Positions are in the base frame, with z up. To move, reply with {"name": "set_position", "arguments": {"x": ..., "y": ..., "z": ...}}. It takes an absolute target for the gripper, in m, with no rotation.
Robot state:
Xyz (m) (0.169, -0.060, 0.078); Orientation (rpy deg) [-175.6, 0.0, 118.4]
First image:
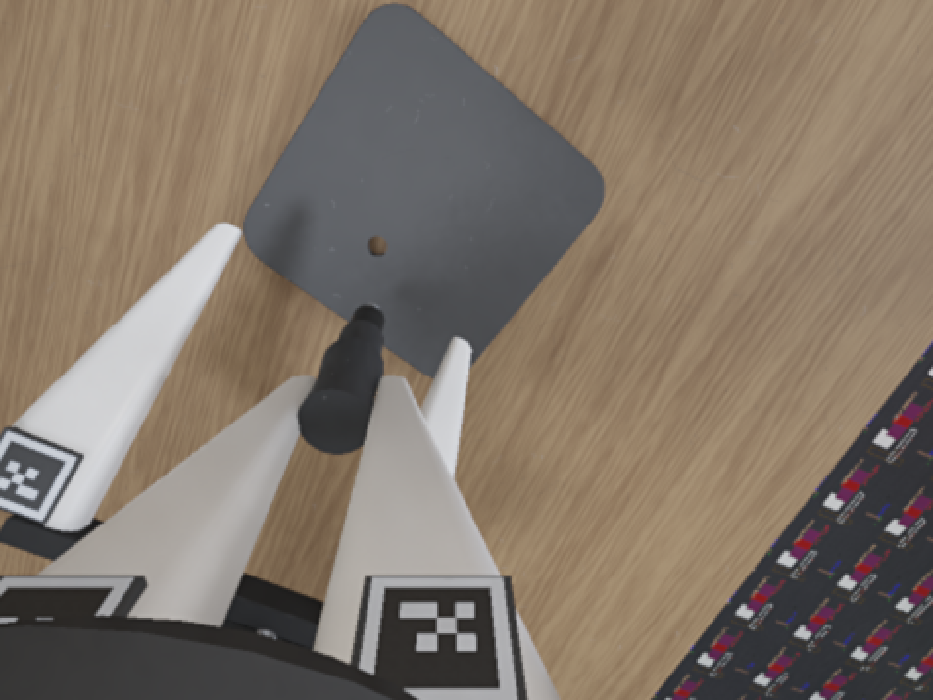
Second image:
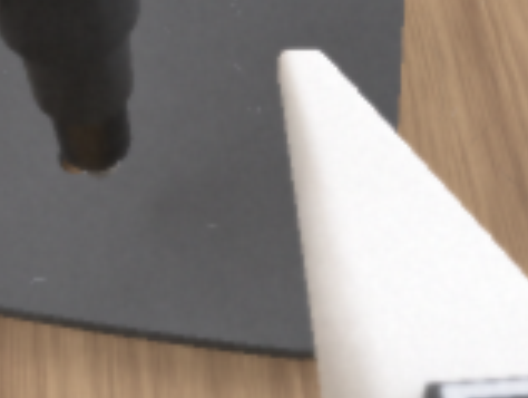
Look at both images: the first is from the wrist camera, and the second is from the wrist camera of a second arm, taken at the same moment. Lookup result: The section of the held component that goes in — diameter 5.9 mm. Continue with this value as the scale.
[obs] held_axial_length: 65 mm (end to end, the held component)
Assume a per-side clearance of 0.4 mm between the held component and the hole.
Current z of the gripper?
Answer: 0.078 m
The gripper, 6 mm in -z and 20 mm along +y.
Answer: {"name": "set_position", "arguments": {"x": 0.169, "y": -0.040, "z": 0.072}}
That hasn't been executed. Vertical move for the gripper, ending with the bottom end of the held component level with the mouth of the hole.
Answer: {"name": "set_position", "arguments": {"x": 0.169, "y": -0.060, "z": 0.053}}
